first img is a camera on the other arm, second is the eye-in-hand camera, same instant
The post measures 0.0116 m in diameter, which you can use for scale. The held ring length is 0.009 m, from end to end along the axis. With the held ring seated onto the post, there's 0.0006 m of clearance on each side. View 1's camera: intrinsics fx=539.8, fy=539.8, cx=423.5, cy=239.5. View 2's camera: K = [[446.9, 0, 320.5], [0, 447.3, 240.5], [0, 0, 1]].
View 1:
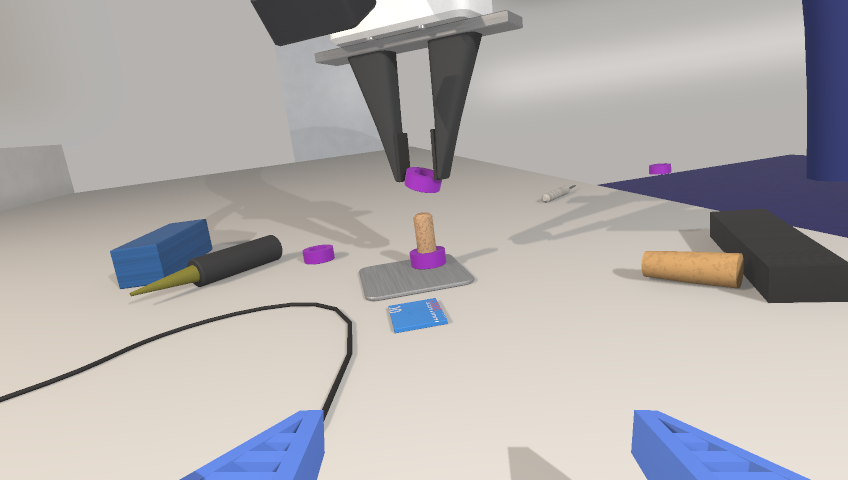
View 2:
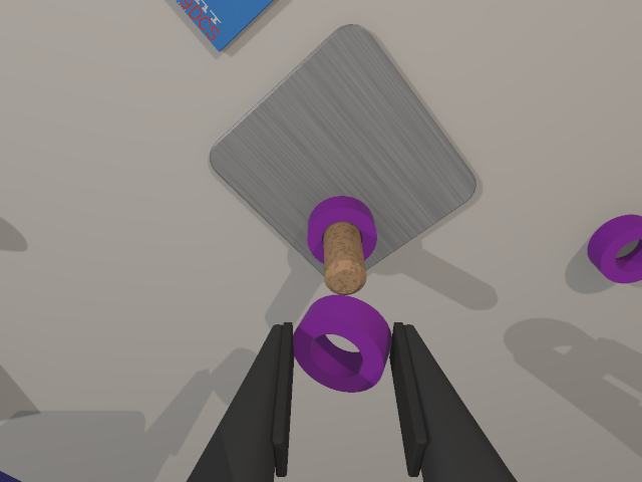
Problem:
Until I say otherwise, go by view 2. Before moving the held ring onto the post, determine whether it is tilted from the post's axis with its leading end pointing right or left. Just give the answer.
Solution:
right
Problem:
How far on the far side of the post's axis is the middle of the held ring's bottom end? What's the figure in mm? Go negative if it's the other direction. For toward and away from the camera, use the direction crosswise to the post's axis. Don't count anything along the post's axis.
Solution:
3
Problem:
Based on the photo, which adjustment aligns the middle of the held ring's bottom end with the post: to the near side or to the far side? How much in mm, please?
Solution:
3 mm to the near side
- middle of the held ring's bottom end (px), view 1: (422, 186)
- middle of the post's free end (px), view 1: (422, 213)
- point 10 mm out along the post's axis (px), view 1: (420, 197)
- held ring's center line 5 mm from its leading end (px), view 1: (423, 179)
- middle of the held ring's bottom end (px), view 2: (347, 331)
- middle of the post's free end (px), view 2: (345, 282)
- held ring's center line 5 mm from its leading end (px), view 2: (341, 345)
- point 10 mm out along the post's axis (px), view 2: (347, 305)
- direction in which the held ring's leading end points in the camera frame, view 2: [0.35, -0.47, 0.81]
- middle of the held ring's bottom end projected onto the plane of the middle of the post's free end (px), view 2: (344, 292)
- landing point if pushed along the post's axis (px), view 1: (425, 212)
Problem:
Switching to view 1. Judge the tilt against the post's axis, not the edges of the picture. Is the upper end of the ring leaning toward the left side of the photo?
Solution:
No
